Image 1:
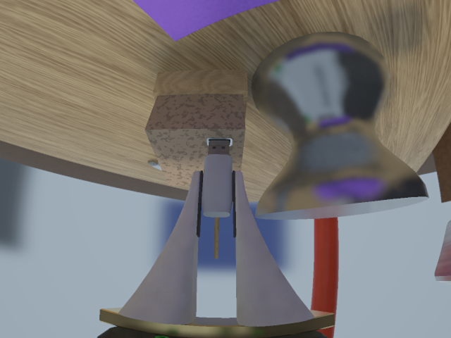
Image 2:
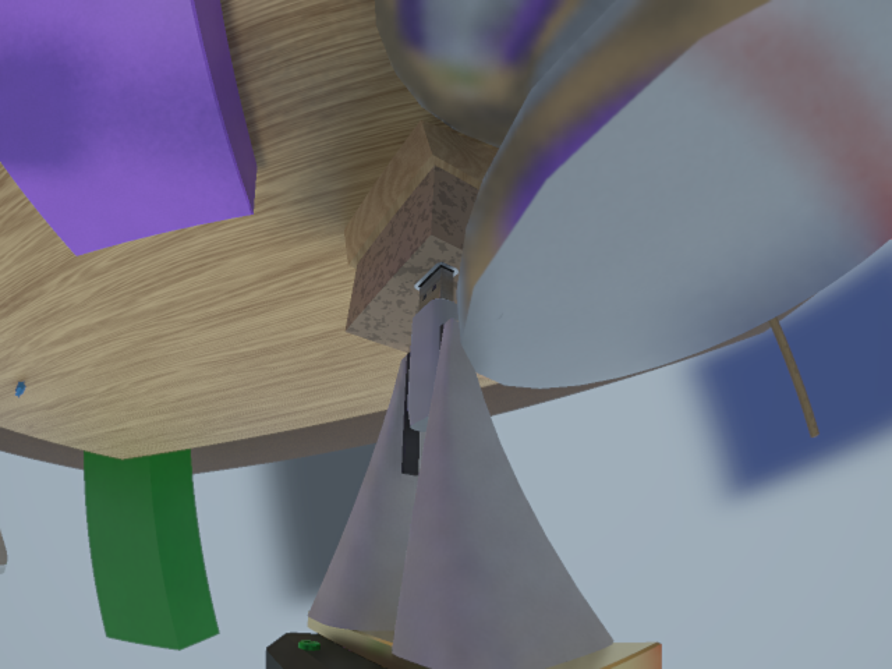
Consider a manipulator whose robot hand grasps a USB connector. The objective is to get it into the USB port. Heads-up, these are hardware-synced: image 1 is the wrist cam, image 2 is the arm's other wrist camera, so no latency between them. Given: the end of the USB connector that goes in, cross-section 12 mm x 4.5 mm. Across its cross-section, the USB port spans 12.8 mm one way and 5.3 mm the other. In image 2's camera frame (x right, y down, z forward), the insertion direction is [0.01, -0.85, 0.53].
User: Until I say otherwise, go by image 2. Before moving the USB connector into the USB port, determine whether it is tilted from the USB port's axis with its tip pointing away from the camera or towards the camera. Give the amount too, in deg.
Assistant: away, 0.3°
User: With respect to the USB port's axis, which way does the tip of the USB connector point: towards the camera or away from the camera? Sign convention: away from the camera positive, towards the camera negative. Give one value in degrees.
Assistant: 0.3
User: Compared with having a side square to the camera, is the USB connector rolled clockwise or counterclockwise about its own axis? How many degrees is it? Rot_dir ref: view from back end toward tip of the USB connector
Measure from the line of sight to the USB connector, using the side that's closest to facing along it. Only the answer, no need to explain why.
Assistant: clockwise, 32.3°
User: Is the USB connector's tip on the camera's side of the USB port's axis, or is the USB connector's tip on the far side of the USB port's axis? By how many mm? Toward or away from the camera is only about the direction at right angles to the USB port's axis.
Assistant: far side, 0.4 mm
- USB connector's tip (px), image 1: x=219, y=142
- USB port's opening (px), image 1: x=219, y=142
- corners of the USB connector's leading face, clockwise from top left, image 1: x=208, y=140, x=229, y=140, x=229, y=145, x=209, y=144
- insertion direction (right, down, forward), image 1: [0.02, -0.84, 0.55]
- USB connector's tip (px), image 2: x=436, y=280
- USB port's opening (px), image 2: x=435, y=279
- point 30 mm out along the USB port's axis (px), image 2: x=432, y=368
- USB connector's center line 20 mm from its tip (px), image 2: x=434, y=336
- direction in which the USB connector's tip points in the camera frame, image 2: [0.01, -0.84, 0.54]
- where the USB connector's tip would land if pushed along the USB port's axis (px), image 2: x=436, y=279
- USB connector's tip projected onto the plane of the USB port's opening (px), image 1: x=219, y=142
